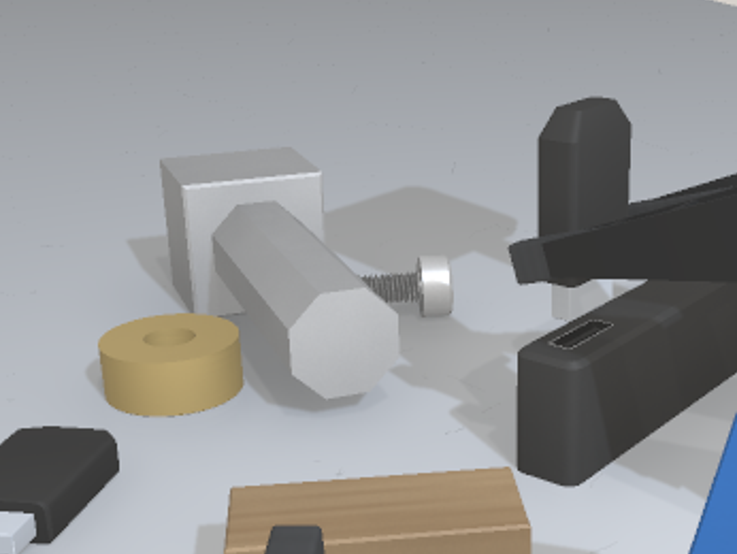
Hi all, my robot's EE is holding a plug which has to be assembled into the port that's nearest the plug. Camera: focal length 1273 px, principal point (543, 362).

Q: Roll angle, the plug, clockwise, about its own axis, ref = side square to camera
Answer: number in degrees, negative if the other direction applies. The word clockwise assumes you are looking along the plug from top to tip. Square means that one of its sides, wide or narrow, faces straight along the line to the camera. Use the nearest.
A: 32

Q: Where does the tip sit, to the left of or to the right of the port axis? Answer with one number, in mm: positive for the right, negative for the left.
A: 0.0

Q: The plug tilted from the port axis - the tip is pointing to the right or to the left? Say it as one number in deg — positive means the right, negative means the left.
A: 0

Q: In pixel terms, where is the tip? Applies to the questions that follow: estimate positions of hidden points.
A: (582, 308)

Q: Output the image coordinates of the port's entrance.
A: (581, 333)

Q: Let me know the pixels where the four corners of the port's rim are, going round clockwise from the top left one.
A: (549, 343), (592, 319), (612, 324), (569, 348)

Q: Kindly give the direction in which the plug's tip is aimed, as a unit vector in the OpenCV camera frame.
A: [-0.01, 0.92, 0.39]

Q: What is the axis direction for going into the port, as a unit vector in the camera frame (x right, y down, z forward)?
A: [-0.01, 0.92, 0.38]

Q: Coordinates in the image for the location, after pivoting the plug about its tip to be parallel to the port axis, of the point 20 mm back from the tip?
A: (584, 226)

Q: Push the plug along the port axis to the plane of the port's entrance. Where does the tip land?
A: (581, 333)

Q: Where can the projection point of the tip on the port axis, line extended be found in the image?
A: (582, 308)
